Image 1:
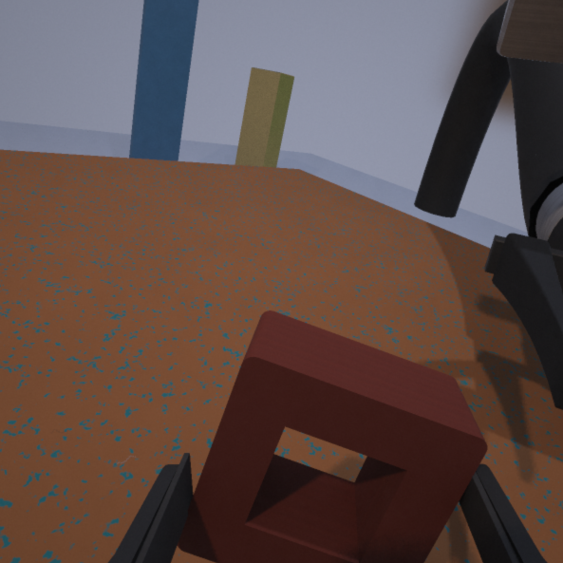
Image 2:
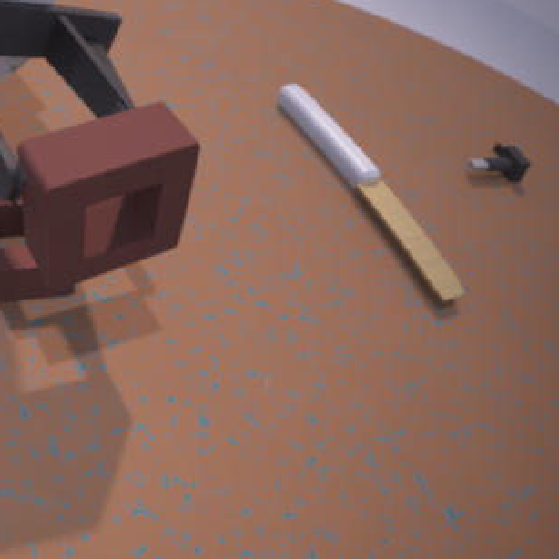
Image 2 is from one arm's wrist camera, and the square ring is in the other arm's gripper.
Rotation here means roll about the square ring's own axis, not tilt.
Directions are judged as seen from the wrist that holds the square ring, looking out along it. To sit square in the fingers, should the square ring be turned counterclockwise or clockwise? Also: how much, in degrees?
21° counterclockwise
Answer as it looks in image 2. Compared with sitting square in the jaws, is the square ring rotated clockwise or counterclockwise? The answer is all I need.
counterclockwise
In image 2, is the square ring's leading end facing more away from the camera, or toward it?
toward
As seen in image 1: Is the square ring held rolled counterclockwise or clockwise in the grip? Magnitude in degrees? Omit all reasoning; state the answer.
21° clockwise
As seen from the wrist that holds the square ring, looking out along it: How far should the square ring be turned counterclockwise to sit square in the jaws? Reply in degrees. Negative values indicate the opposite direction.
21
